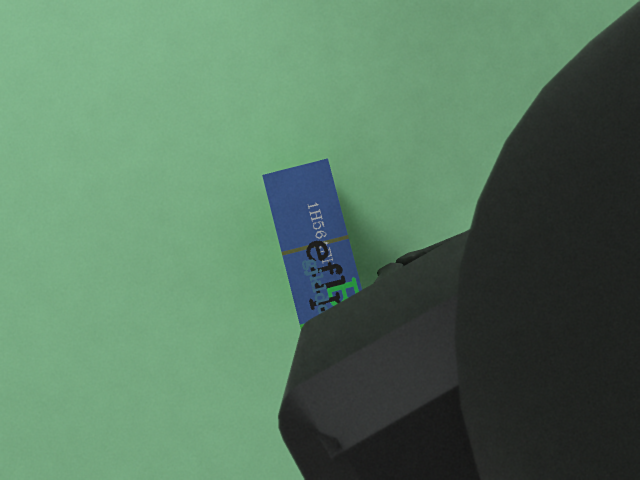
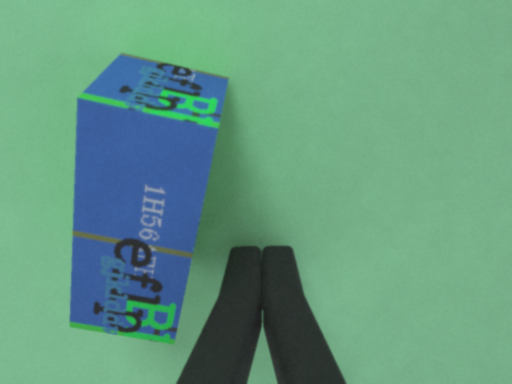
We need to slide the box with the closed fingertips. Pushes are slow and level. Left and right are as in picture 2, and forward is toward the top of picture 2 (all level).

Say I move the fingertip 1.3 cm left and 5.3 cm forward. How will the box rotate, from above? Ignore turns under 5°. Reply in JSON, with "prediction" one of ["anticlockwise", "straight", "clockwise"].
{"prediction": "anticlockwise"}

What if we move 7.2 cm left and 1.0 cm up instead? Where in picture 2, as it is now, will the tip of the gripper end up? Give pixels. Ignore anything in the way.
[7, 286]
